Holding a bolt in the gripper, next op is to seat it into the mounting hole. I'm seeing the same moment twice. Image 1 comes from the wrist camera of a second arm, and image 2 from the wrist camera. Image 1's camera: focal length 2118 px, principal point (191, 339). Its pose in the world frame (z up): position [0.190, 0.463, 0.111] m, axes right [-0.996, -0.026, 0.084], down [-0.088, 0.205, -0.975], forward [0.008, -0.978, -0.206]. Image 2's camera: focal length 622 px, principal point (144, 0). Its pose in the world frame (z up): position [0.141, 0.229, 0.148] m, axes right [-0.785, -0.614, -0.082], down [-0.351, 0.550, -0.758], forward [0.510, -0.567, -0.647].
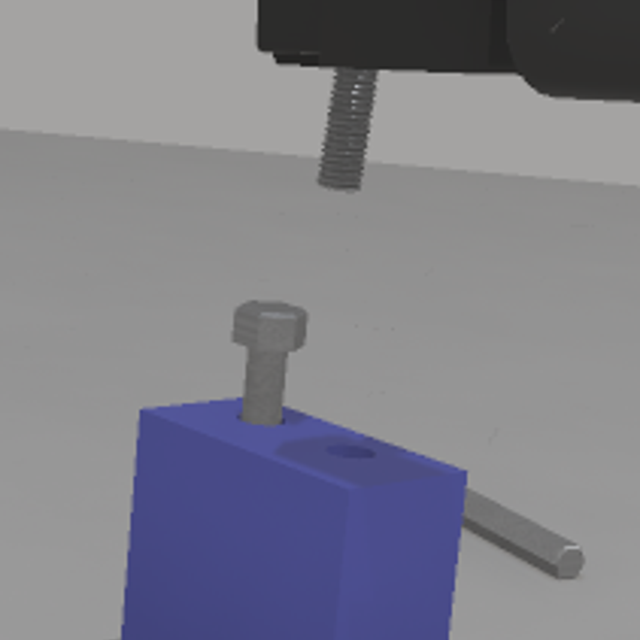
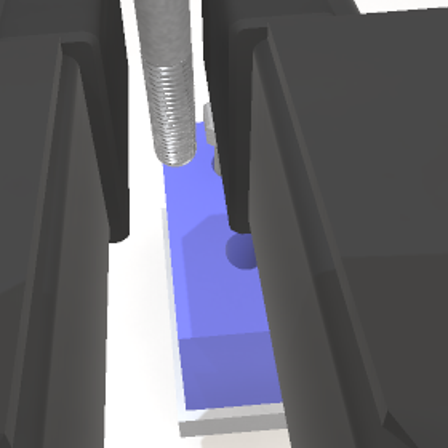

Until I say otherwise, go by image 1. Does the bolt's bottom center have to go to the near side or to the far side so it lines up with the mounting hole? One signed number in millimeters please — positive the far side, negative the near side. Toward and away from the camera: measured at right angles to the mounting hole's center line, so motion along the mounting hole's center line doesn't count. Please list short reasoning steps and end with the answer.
Image 1: bottom at (338, 186), mounting hole at (350, 451)
Image 2: bottom at (175, 149), mounting hole at (244, 250)
Let g be the gap along the axis, d the offset away from image 1's camera, and s the offset to the right in image 1
s ≈ -5.2 mm
In image 1 it looks 34.1 mm out along the axis: 0.97 g + 0.25 d = 34.1
In image 2 it looks 12.1 mm out along the axis: 0.46 g + 0.75 d - 0.47 s = 12.1
Solving: g = 37.8 mm, d = -10.3 mm
=> +10.3
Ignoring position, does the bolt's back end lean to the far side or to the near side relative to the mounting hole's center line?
Near side
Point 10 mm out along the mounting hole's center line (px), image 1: (357, 381)
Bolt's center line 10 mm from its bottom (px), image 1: (350, 111)
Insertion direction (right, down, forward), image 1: [-0.08, 0.97, 0.21]
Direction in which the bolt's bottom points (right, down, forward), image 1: [-0.13, 0.95, 0.28]
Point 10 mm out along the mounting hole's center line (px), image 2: (246, 222)
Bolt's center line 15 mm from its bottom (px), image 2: (169, 84)
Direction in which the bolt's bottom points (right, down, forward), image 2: [0.09, 0.70, 0.71]
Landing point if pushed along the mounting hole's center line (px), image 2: (186, 277)
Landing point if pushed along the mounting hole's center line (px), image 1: (310, 467)
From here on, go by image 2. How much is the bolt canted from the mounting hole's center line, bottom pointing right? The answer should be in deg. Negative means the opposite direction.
0
